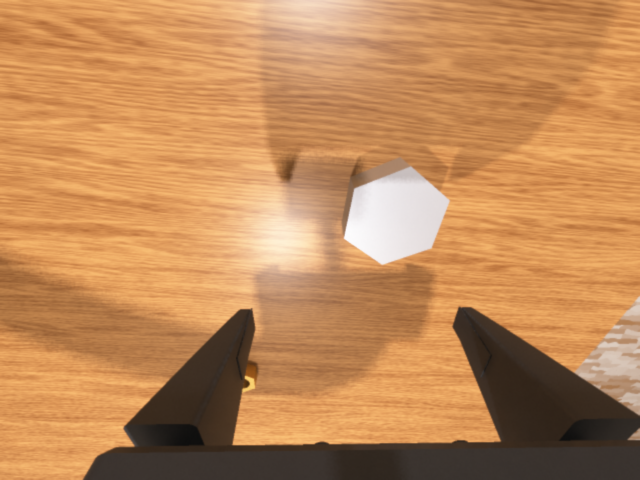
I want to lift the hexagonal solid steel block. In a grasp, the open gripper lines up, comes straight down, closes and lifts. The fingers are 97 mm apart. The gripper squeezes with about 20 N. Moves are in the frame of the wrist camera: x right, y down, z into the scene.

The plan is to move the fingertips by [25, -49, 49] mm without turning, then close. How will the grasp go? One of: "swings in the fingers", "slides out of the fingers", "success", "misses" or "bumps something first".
success

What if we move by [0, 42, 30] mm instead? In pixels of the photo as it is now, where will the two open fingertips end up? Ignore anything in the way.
[266, 375] and [430, 373]
